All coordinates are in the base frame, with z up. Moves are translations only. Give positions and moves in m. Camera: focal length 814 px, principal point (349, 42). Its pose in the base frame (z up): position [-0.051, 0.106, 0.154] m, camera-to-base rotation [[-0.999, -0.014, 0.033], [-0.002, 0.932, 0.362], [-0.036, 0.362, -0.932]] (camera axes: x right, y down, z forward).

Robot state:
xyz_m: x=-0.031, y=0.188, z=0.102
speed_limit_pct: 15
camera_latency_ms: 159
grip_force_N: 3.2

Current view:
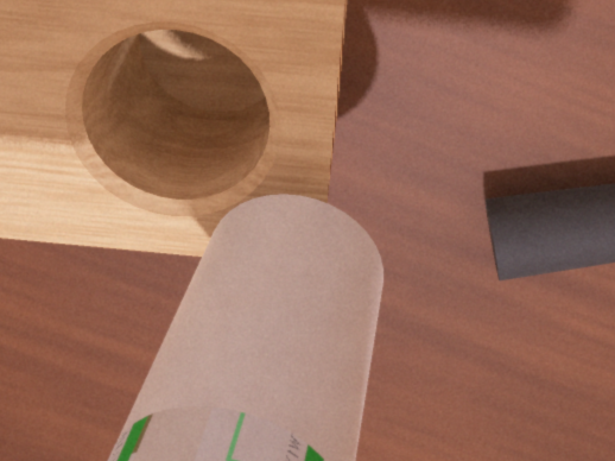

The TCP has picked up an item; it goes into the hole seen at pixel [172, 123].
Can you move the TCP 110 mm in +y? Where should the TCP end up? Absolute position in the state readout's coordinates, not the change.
x=-0.031, y=0.298, z=0.102

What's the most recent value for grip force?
3.2 N

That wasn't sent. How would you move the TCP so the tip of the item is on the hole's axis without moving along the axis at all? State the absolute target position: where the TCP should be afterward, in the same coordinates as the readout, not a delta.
x=-0.011, y=0.168, z=0.102
